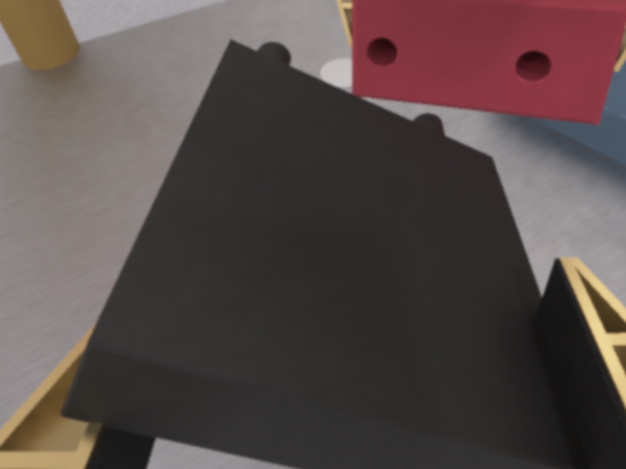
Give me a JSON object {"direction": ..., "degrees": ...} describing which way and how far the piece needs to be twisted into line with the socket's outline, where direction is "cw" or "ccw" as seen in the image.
{"direction": "ccw", "degrees": 29}
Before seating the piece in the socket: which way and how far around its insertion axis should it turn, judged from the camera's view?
counterclockwise 29°
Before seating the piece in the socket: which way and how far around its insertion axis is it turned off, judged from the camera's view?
clockwise 29°
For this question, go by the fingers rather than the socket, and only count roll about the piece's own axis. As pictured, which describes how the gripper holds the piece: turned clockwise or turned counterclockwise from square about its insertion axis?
It's held turned clockwise from square.
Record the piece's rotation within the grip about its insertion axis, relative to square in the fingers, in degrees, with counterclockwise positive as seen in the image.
-29°
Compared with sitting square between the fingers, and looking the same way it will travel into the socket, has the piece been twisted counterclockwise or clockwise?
clockwise
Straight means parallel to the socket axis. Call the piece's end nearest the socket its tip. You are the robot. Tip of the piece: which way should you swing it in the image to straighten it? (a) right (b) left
a
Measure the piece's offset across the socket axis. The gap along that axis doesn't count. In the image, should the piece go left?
No
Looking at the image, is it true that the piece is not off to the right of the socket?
Yes
